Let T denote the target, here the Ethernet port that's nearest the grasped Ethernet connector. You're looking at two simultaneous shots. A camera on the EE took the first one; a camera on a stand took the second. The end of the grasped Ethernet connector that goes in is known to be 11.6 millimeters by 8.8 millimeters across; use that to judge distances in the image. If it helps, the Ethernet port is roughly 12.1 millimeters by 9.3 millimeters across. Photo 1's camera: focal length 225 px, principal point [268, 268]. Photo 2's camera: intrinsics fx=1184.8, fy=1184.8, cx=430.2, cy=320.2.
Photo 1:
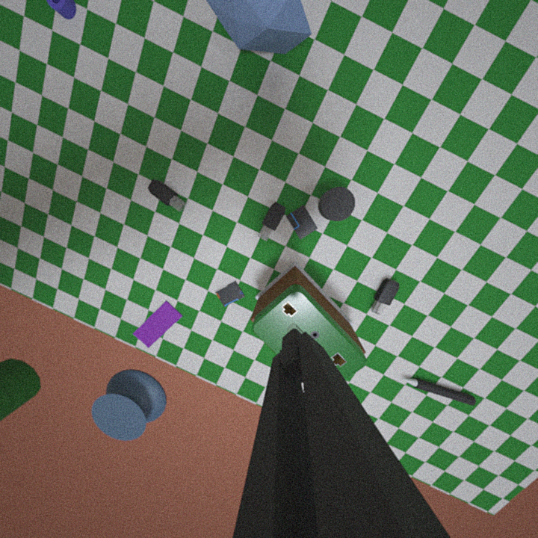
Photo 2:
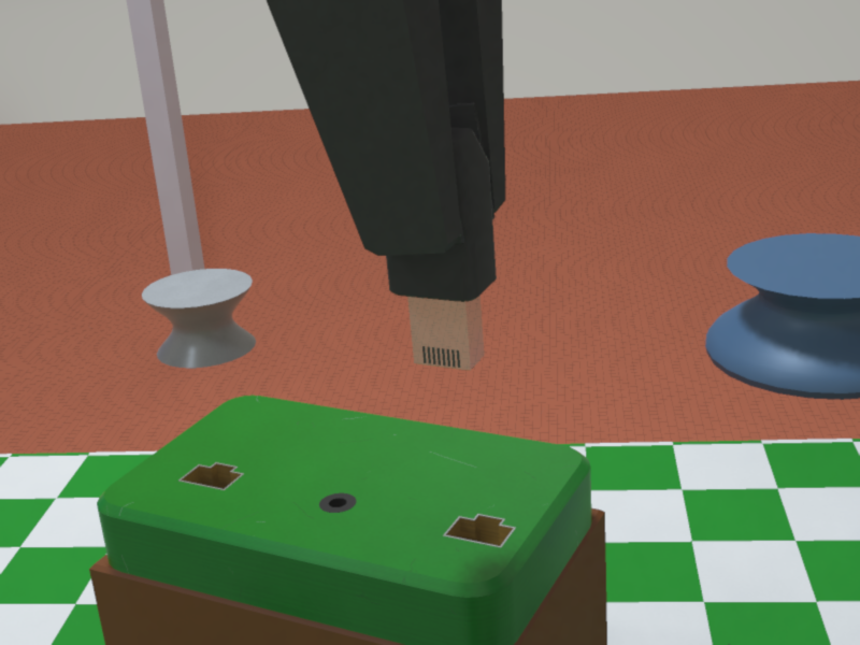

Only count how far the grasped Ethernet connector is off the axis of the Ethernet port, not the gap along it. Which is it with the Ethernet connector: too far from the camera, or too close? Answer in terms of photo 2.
Too close to the camera, 3 mm.
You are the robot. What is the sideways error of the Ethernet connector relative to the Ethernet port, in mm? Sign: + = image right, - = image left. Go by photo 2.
-4 mm
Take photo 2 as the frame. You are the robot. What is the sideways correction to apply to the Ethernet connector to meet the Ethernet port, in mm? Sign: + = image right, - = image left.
+4 mm
